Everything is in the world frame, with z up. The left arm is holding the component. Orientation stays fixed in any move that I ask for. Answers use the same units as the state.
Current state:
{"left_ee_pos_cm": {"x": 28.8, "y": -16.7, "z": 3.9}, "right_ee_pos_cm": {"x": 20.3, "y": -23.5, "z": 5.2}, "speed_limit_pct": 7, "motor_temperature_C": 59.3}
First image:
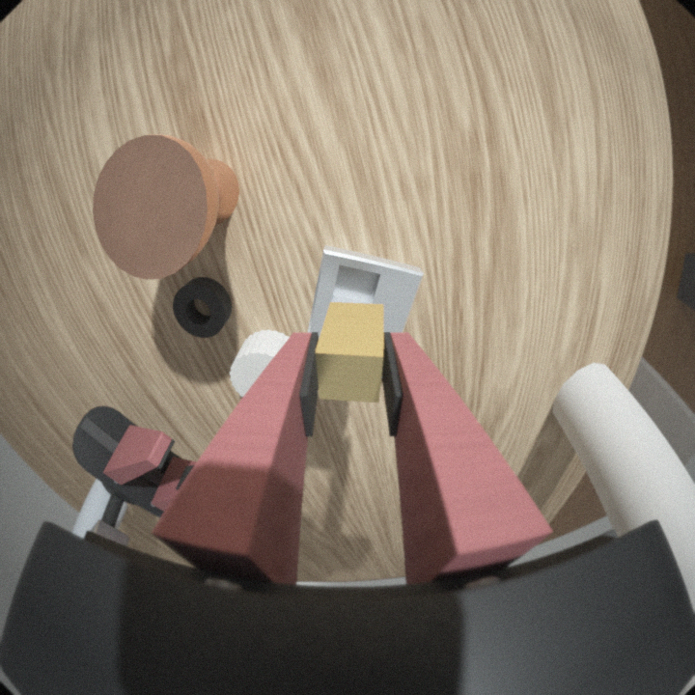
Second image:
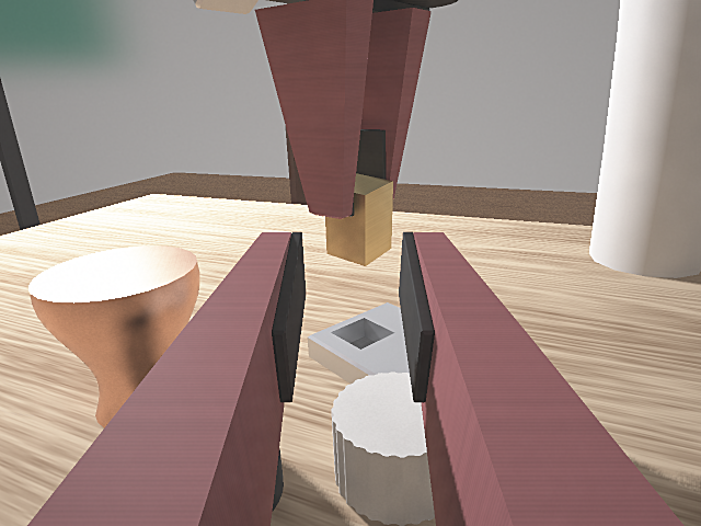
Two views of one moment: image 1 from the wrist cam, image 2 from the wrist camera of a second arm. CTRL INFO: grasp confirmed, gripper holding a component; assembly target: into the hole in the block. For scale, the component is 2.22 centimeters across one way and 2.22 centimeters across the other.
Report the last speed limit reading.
7%
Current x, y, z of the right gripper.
{"x": 20.3, "y": -23.5, "z": 5.2}
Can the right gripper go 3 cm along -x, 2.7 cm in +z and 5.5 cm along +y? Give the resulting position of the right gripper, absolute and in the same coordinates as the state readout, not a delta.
{"x": 17.3, "y": -18.0, "z": 7.9}
